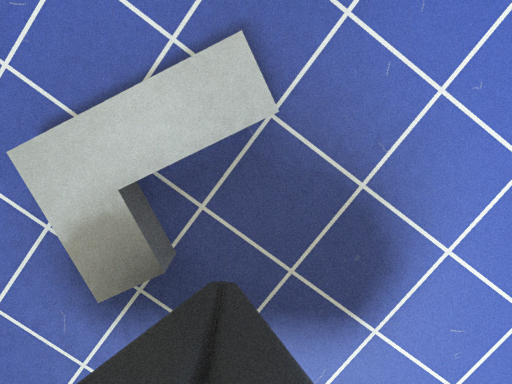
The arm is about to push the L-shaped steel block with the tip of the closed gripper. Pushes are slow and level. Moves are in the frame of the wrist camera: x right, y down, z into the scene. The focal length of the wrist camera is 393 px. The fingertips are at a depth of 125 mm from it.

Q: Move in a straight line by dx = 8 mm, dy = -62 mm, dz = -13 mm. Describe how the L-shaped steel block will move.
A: It slides, and turns counterclockwise by about 20° (seen from above).

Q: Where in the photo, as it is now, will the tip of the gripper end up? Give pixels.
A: (246, 94)

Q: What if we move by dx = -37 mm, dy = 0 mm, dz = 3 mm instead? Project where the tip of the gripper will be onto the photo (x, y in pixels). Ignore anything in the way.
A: (108, 298)

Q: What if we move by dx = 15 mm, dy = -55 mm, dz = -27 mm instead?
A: (274, 108)

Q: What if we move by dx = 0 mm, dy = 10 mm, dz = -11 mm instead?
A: (220, 345)
